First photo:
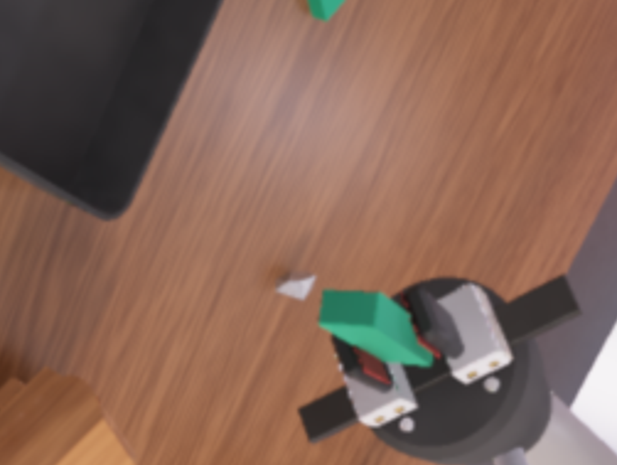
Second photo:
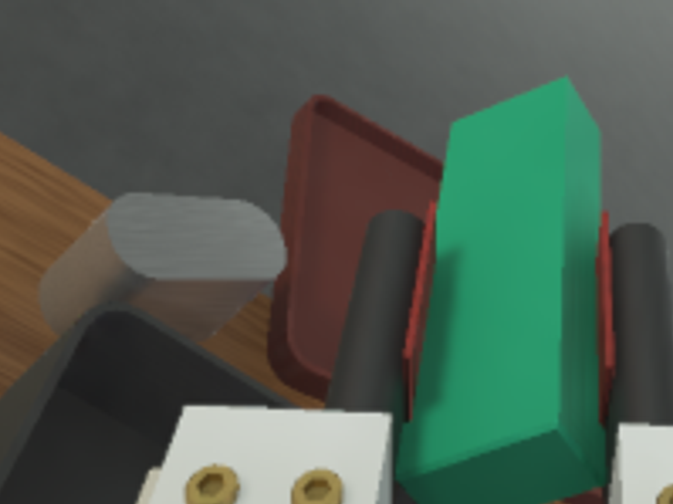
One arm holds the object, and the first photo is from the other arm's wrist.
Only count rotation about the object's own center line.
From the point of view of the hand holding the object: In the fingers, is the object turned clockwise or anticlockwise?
Anticlockwise
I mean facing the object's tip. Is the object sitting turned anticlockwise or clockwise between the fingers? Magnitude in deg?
Clockwise, 31°
